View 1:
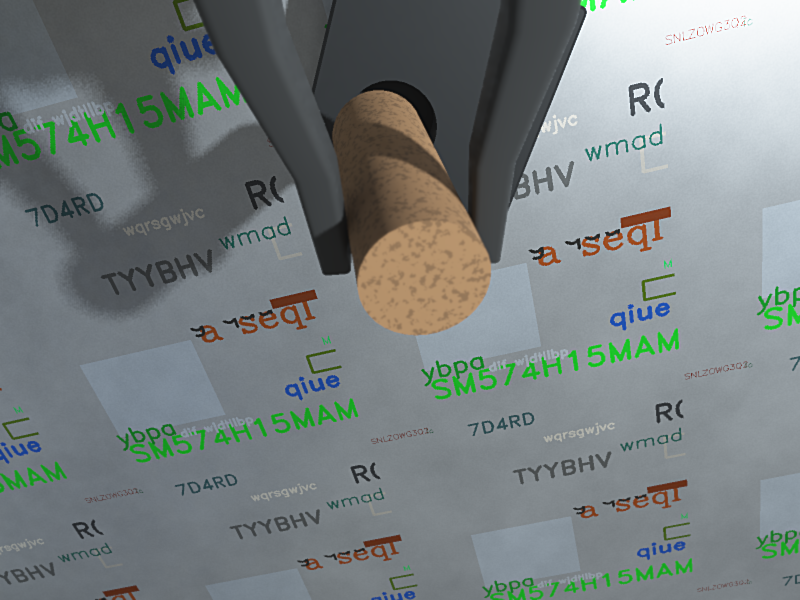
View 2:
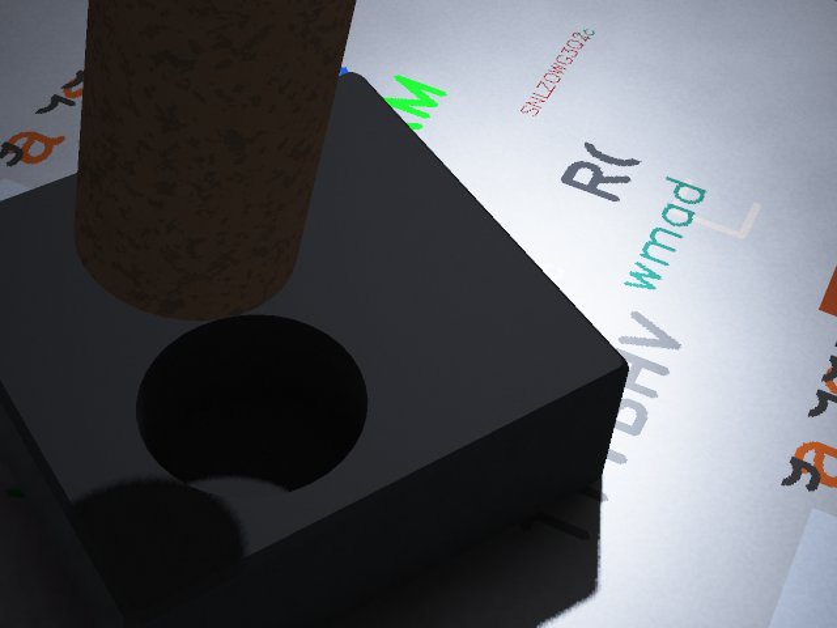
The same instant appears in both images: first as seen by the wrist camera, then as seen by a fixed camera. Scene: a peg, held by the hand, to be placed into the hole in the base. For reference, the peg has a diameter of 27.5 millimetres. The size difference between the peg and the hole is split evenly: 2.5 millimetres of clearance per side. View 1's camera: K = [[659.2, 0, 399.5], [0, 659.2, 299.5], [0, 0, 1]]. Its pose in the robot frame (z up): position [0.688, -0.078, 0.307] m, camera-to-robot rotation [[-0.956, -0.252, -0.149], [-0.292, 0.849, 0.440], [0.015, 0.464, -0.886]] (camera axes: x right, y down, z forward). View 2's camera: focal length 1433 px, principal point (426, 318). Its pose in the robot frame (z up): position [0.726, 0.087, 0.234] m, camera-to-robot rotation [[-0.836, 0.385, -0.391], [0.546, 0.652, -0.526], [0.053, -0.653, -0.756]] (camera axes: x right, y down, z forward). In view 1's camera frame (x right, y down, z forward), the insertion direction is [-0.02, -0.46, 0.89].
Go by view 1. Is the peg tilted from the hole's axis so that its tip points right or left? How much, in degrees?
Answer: Left, 7°

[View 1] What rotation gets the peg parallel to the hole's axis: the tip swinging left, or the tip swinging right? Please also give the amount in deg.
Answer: Right, 7°

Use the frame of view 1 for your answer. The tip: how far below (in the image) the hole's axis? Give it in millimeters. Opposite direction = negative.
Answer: -5.4

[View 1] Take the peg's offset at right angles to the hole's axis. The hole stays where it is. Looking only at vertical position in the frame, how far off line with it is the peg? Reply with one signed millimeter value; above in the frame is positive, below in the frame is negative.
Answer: +5.4 mm

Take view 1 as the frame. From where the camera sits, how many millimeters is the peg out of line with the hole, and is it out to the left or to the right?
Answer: 4.2 mm, to the left

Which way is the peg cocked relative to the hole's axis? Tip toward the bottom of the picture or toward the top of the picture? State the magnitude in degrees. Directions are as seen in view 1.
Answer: Up, 7°

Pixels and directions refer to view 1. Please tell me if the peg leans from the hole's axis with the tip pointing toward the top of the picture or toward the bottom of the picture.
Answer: Up
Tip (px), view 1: (377, 135)
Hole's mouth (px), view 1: (390, 128)
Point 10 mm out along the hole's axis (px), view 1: (391, 134)
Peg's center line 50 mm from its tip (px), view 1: (401, 208)
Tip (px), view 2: (187, 236)
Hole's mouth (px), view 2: (252, 401)
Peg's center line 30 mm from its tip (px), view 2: (215, 45)
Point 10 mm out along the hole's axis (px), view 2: (249, 356)
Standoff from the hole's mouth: 32.8 mm
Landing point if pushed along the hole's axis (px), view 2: (204, 398)
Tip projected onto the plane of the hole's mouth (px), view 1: (378, 112)

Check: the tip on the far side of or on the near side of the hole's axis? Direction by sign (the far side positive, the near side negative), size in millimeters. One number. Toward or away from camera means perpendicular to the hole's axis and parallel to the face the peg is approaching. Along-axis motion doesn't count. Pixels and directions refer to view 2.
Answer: 1.3

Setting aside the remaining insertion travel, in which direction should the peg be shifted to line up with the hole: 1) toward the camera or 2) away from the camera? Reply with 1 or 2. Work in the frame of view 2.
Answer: 1
